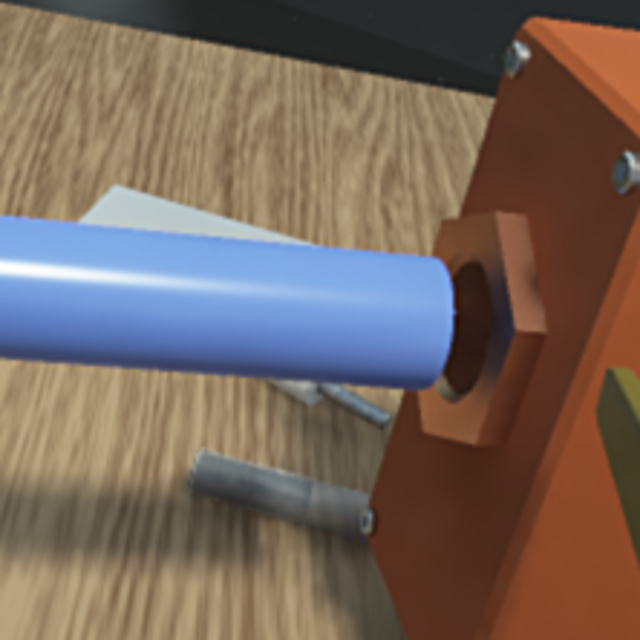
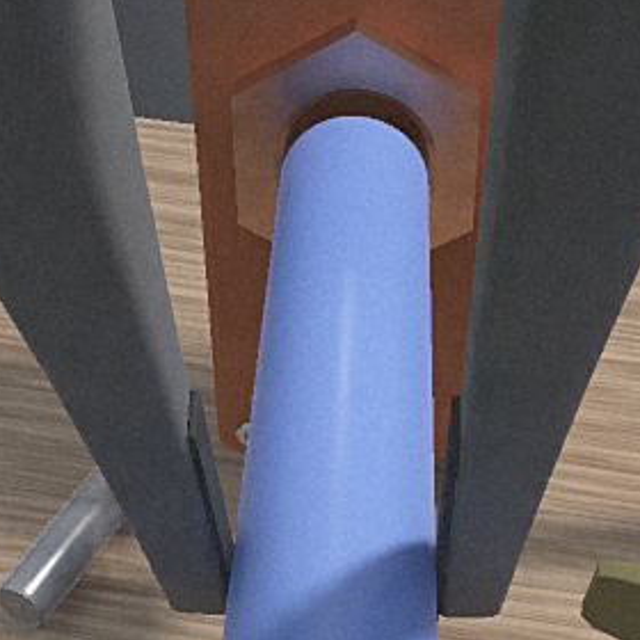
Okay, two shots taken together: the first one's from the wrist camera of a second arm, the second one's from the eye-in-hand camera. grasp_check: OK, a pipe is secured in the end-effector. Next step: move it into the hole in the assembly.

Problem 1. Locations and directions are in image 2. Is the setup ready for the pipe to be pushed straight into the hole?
Yes. It's lined up and straight, so push it straight in.
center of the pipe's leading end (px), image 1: [425, 324]
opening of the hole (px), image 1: [457, 327]
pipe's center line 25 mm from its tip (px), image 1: [253, 309]
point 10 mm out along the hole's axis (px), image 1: [390, 321]
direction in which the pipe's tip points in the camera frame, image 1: [0.98, 0.08, 0.20]
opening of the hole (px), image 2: [355, 166]
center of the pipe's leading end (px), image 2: [354, 184]
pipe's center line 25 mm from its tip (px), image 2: [348, 292]
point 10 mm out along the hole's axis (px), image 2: [353, 205]
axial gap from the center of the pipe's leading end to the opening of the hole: 4.8 mm
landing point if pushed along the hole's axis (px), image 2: [355, 165]
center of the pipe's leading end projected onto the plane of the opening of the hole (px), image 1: [457, 326]
